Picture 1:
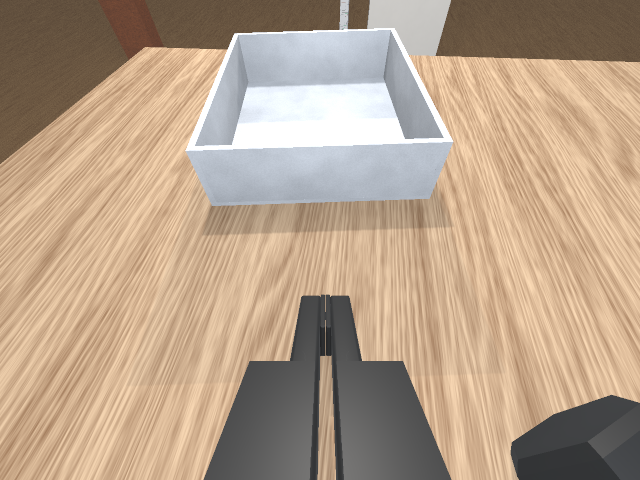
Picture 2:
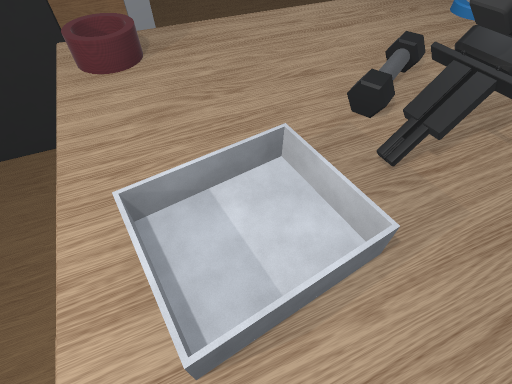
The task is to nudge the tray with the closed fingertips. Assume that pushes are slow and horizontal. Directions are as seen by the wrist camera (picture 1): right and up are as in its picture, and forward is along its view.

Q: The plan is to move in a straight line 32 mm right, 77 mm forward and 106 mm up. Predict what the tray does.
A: It slides, and turns counterclockwise by about 15° (seen from above).

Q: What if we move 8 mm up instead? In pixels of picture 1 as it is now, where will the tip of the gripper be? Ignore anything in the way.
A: (325, 290)
